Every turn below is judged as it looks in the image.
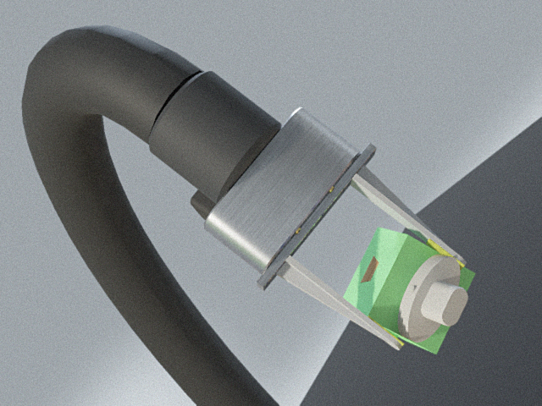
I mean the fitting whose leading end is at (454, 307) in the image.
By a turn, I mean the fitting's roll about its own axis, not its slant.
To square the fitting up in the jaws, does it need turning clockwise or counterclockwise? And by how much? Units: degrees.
14° clockwise
